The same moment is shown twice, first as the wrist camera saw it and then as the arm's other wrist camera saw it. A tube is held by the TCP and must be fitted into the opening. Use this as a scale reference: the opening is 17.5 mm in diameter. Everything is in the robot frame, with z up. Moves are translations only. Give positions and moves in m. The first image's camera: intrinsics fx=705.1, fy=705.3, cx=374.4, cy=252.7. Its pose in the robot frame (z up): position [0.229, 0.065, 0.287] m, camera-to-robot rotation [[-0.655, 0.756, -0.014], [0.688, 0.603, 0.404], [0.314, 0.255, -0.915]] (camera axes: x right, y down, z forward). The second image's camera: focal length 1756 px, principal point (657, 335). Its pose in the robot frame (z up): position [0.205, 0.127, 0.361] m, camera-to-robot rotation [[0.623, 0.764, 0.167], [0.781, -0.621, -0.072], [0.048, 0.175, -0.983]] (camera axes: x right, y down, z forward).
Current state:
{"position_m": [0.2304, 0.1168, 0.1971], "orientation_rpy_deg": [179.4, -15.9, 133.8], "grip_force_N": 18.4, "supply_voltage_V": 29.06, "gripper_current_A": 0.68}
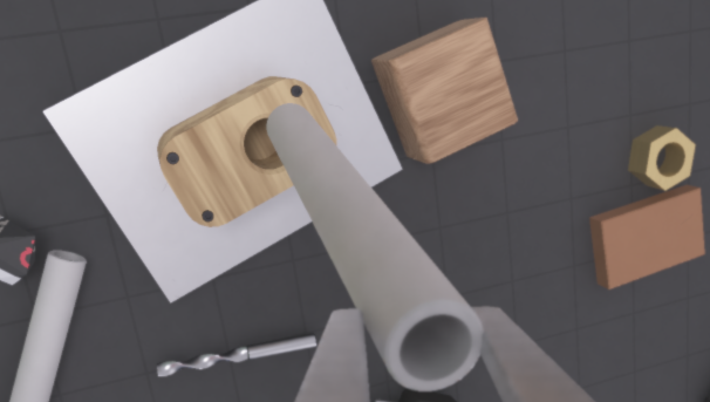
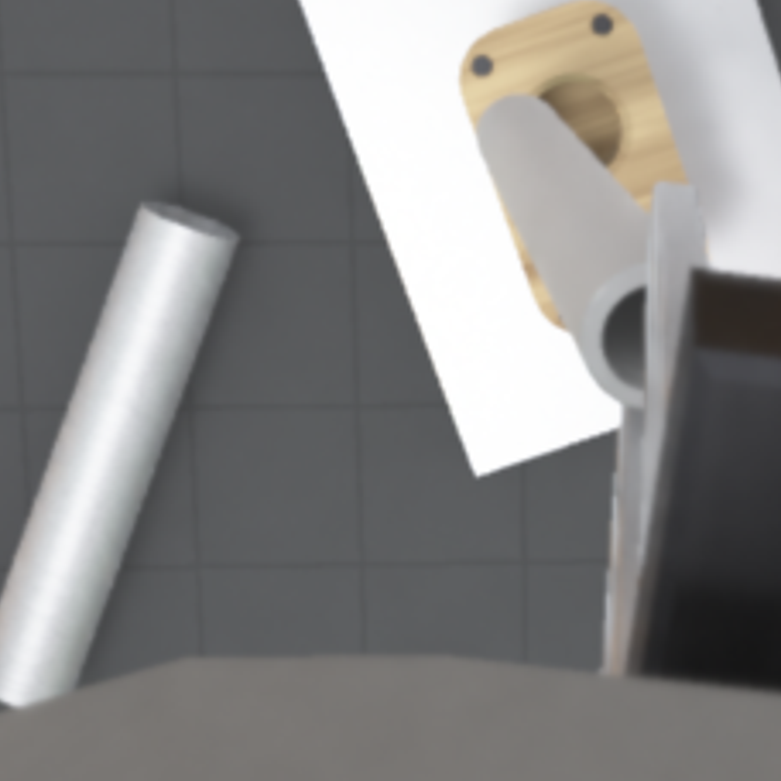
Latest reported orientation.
[179.4, -15.9, 133.8]

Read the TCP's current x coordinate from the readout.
0.2304

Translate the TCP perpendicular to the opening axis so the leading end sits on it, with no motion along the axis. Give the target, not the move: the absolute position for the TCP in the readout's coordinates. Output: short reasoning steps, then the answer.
Now at [0.2304, 0.1168, 0.1971]
Move by [0.0064, 0.0060, 0.0000]
x: 0.2304 + 0.0064 = 0.2368
y: 0.1168 + 0.0060 = 0.1228
z: 0.1971 + 0.0000 = 0.1971
=> [0.2368, 0.1228, 0.1971]
